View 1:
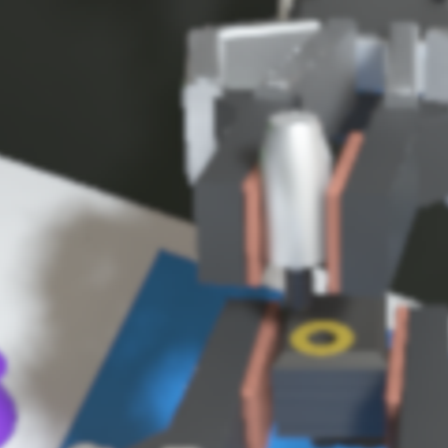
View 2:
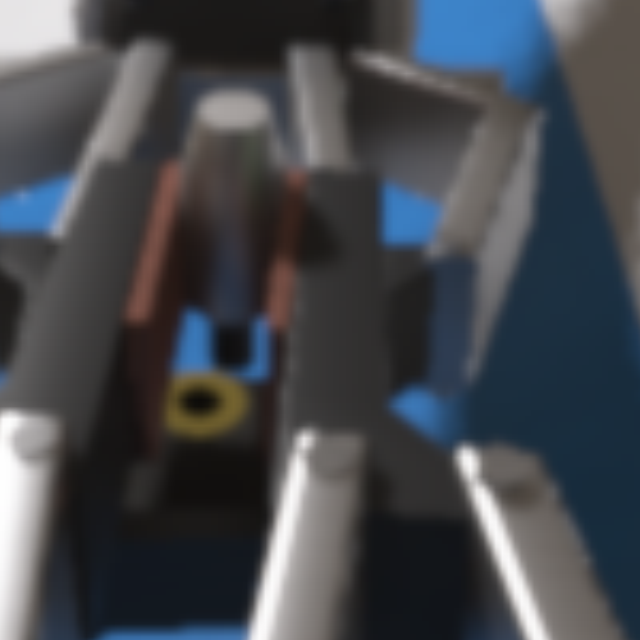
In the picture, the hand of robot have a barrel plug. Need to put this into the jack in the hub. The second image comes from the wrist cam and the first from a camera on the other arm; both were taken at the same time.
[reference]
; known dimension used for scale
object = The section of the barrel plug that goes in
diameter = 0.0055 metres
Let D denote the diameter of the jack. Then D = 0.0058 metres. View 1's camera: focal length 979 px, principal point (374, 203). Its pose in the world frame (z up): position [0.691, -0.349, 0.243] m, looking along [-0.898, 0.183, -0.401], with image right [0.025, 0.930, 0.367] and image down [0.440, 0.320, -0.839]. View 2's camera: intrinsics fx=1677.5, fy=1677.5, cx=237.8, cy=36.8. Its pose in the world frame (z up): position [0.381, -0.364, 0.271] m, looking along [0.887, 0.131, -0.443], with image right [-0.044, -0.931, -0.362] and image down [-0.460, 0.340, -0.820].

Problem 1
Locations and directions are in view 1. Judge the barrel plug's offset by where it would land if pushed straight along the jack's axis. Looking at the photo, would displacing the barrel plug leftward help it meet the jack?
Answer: No
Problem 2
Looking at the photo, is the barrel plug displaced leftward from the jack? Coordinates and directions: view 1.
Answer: Yes
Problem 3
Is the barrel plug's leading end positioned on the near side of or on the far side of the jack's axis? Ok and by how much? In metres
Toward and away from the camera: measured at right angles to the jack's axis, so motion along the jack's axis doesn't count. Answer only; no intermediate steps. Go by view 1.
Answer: far side, 0.001 m
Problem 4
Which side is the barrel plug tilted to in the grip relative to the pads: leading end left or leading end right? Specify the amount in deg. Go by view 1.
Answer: right, 1°
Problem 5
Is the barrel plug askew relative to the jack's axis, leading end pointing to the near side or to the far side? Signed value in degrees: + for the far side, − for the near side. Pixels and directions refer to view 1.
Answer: 0
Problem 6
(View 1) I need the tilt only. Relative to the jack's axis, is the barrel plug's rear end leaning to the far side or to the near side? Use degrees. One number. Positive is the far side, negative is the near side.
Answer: 0
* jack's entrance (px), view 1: (322, 338)
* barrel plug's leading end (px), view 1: (300, 306)
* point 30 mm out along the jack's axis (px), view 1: (318, 187)
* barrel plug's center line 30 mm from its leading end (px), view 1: (294, 152)
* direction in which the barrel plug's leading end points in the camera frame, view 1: [0.00, 0.92, 0.40]
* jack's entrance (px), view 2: (199, 401)
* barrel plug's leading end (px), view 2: (232, 364)
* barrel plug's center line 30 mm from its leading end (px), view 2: (233, 154)
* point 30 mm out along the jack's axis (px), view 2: (198, 198)
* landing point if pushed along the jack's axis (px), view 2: (232, 405)
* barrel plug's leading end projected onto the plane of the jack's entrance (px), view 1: (301, 336)
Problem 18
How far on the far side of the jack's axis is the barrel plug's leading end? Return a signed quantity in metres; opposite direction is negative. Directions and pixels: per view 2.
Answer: -0.001
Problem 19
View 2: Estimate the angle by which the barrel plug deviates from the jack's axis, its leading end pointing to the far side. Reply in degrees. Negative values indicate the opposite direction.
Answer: 0
